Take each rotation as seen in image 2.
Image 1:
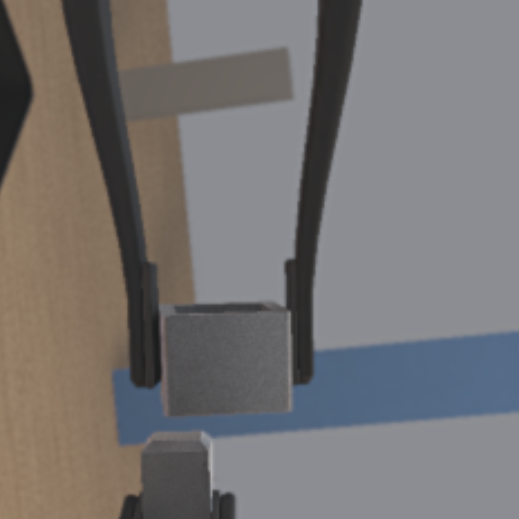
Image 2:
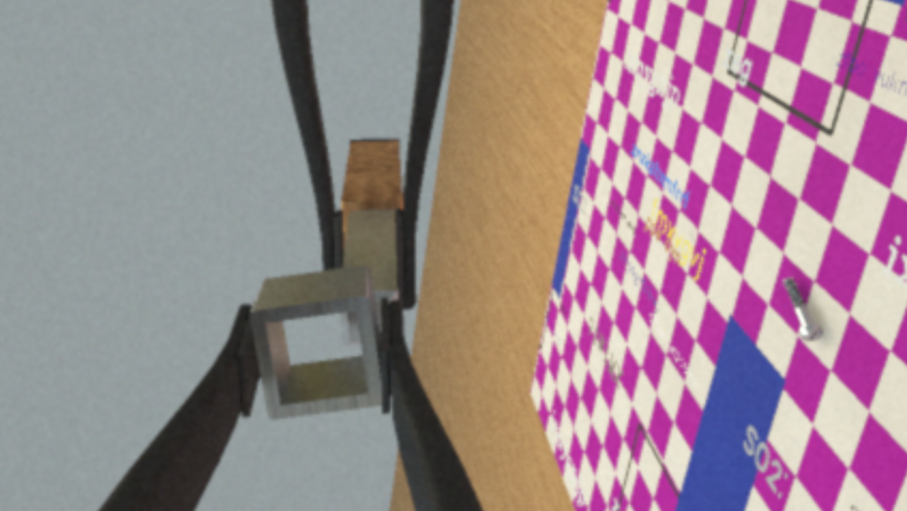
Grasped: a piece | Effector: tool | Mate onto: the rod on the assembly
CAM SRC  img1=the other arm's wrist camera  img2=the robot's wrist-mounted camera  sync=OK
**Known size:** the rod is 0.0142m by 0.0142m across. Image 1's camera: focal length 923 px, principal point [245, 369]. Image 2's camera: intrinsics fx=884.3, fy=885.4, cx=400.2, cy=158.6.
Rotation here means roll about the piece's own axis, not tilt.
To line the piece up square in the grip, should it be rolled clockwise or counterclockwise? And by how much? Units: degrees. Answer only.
7° clockwise

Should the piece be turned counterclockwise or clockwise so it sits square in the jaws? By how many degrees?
7° clockwise
